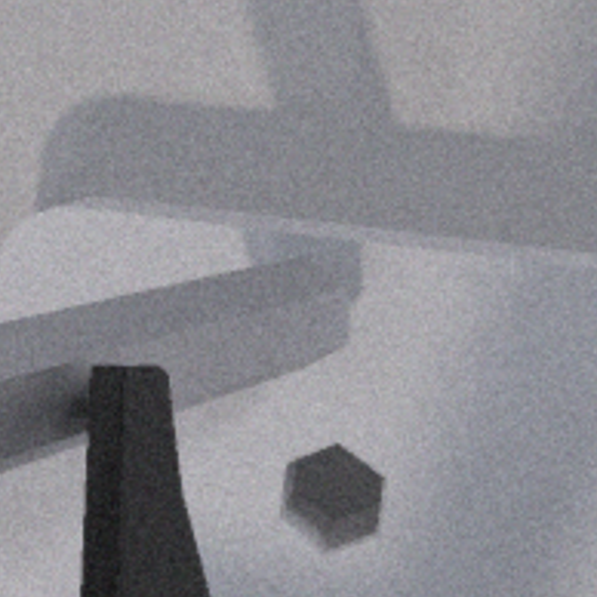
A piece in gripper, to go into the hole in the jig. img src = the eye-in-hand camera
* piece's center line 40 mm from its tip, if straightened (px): x=244, y=393

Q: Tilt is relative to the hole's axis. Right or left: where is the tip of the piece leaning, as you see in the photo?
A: right

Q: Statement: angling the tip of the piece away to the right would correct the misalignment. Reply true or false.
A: false
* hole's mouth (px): x=330, y=498
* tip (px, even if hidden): x=306, y=311

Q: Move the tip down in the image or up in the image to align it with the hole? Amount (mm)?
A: down, 17 mm

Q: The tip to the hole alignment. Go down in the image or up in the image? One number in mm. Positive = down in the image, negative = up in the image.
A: 17

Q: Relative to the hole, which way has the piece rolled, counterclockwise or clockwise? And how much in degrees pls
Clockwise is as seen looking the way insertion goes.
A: counterclockwise, 6°

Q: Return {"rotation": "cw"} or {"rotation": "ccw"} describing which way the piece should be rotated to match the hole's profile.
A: {"rotation": "cw"}
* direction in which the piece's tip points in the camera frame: [0.51, -0.18, 0.84]
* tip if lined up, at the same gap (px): x=327, y=507
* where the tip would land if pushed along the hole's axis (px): x=310, y=306
